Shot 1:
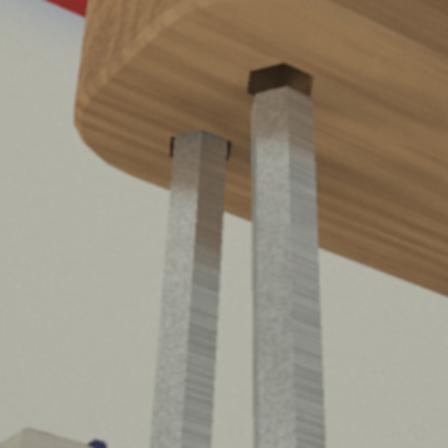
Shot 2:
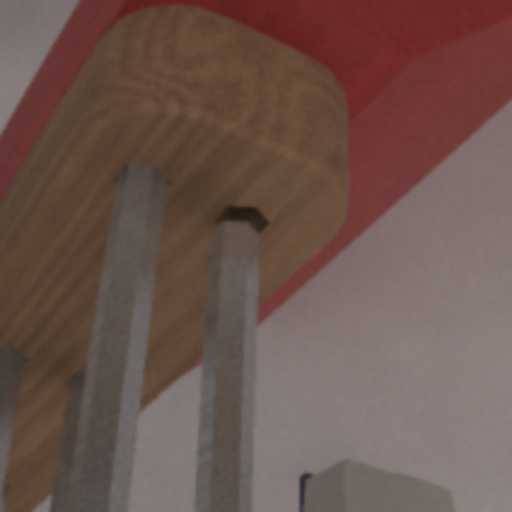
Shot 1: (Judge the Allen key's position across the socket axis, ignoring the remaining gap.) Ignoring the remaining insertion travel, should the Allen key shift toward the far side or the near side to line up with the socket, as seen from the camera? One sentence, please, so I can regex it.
It should shift toward the near side.
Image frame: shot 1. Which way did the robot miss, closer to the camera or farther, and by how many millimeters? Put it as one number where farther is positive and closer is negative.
+0.8 mm
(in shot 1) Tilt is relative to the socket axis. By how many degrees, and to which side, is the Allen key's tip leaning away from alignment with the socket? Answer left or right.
2 degrees, left
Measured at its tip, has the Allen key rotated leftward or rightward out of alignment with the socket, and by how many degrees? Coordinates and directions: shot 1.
Leftward, 2°
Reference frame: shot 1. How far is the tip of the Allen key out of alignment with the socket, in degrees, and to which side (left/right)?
2 degrees, left
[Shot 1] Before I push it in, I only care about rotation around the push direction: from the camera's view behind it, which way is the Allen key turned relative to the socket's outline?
Clockwise
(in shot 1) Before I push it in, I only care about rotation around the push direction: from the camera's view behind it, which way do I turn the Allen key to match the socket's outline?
Counterclockwise
